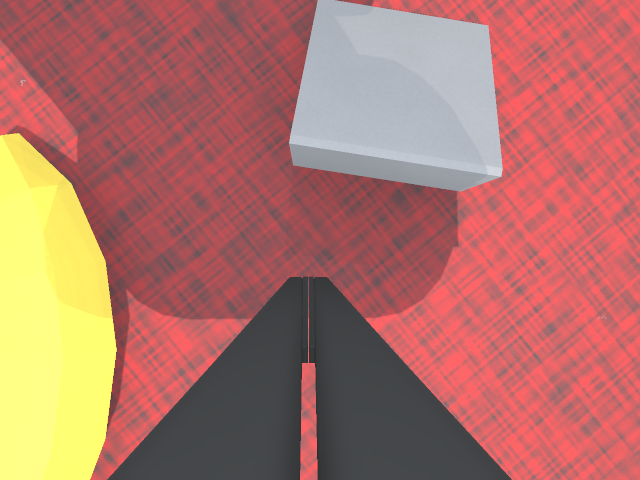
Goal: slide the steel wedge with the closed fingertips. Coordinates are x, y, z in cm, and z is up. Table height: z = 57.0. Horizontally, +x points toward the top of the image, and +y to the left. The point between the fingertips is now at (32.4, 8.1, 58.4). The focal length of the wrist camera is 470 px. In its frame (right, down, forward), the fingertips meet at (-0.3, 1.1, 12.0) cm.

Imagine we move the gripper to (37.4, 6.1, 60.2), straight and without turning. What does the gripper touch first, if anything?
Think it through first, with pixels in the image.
Path of the gripper's tip: (308, 283) to (397, 63)
Height above the table: 1.4 cm to 3.2 cm
After 3.3 cm, a finger hits the steel wedge at (376, 157).
Answer: The steel wedge
